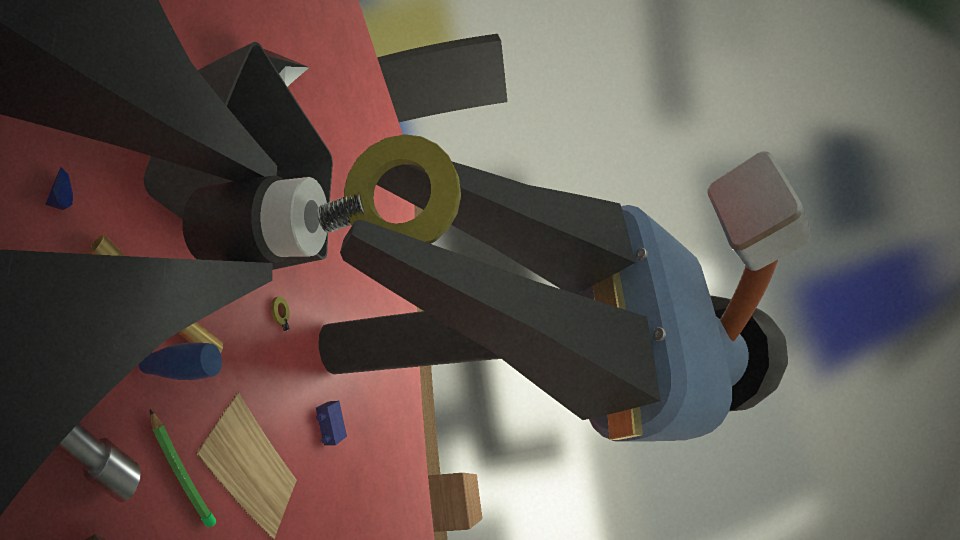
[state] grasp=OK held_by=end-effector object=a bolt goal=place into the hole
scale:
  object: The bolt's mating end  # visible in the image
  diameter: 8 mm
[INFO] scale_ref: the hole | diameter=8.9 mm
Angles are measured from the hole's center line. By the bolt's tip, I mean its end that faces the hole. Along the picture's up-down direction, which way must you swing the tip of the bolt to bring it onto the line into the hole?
Upward
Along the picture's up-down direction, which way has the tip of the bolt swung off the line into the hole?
Downward
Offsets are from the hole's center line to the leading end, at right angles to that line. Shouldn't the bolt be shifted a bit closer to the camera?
Yes
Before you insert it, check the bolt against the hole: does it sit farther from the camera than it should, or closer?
Farther
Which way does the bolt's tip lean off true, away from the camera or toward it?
Toward
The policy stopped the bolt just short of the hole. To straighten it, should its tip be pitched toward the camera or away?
Its tip should be pitched away from the camera.
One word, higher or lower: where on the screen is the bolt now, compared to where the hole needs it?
lower
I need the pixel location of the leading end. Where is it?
[323, 219]
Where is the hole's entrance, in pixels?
[312, 216]
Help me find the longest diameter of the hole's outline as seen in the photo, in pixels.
33 px
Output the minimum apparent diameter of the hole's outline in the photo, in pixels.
15 px
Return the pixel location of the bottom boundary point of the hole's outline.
[312, 233]
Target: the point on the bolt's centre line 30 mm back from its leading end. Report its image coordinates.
[429, 183]
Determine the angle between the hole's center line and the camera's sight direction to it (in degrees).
62°
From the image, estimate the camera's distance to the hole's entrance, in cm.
10.3 cm
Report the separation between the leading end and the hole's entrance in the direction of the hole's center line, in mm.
3.1 mm
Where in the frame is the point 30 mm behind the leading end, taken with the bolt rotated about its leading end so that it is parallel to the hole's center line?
[433, 214]
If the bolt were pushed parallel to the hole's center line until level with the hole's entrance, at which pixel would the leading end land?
[313, 220]
